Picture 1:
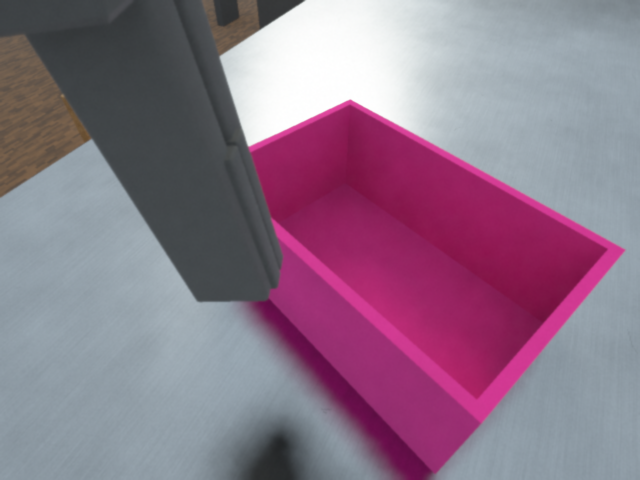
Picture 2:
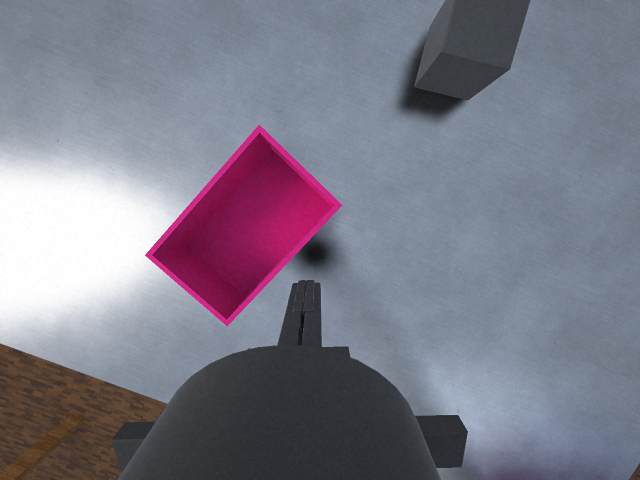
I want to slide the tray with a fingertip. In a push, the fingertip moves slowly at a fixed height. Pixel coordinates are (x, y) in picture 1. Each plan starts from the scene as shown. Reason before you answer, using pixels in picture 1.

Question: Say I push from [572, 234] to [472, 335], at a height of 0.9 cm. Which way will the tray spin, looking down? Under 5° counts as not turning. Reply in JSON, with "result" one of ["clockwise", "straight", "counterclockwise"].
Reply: Center of mass: [383, 260]
Looking along the push, its line passes 4.5 cm left of the center of mass.
Pushing on the left turns it clockwise.
Answer: {"result": "clockwise"}

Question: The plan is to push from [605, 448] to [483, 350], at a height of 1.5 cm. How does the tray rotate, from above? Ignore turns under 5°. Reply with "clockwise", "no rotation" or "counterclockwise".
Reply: Center of mass: [383, 260]
The line of the push goes through the center of mass.
That leaves almost no lever to turn it.
Answer: no rotation

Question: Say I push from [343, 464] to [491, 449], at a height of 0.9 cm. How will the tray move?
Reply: Center of mass: [383, 260]
Looking along the push, its line passes 7.3 cm right of the center of mass.
Pushing on the right turns it counterclockwise.
Answer: It slides, and turns counterclockwise by about 15° (seen from above).
